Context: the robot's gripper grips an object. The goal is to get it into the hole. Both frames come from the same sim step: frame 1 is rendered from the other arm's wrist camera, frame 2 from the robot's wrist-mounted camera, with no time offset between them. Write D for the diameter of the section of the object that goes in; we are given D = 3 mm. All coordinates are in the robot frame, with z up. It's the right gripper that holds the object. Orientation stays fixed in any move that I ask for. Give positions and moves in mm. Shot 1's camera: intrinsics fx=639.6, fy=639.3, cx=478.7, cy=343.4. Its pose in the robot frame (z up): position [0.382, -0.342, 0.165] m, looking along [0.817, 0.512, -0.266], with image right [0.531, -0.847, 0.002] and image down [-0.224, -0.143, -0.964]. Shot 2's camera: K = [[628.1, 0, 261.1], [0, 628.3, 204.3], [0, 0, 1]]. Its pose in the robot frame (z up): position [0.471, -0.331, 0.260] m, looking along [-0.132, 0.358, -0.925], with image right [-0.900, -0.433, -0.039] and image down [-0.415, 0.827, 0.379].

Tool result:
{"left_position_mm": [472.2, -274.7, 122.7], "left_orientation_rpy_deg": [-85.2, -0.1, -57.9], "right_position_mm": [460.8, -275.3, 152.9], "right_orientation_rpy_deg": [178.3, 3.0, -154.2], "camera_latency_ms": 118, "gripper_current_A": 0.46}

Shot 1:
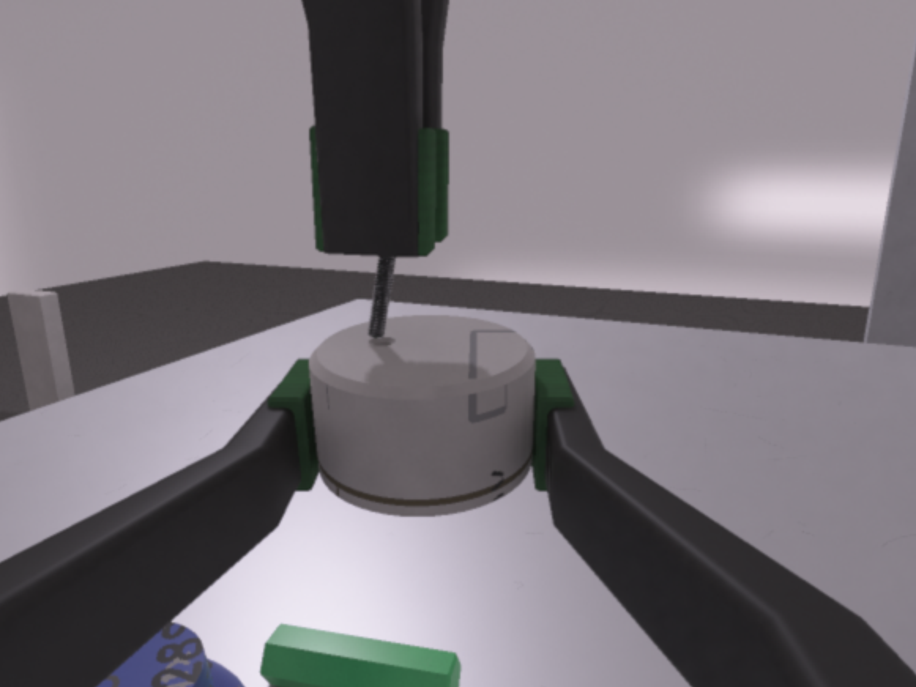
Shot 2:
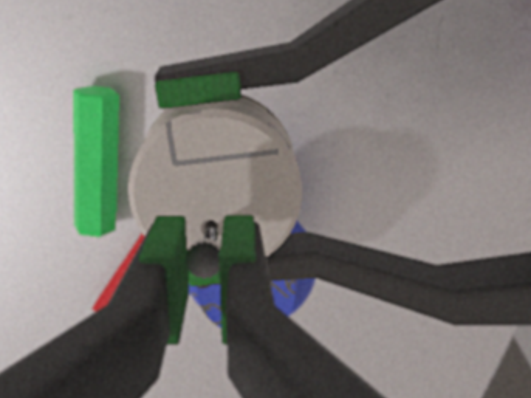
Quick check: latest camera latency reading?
118 ms
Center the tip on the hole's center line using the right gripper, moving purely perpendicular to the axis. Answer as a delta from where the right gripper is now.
[0.5, -0.9, 0.0]
